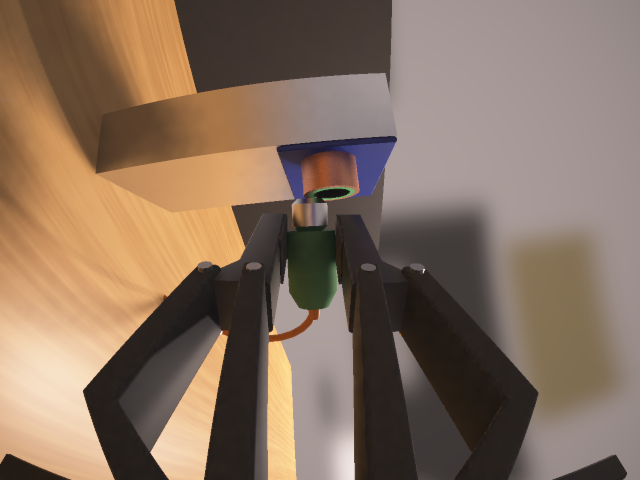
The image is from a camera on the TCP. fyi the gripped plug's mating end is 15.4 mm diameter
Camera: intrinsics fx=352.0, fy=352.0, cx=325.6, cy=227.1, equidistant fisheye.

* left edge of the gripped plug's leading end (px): [296, 199]
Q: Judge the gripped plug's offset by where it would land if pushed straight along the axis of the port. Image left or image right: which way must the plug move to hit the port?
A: Image right
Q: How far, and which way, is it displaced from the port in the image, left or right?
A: 10 mm left
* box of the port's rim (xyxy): [313, 188, 349, 198]
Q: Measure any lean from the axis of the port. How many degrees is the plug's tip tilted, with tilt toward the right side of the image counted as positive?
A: 3°
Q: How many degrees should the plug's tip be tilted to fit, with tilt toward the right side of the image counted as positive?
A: -3°
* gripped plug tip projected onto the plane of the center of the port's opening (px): [308, 195]
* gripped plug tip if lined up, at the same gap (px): [331, 196]
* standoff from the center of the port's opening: 1 mm
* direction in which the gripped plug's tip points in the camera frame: [-0.04, -1.00, -0.04]
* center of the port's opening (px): [331, 193]
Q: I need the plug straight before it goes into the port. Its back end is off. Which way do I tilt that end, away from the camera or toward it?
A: Toward the camera.
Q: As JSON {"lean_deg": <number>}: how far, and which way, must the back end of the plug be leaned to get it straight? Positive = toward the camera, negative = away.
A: {"lean_deg": 11}
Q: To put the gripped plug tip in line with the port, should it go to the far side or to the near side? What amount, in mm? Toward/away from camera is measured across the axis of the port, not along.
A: 0 mm
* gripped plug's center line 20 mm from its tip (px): [311, 244]
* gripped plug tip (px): [309, 198]
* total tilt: 12°
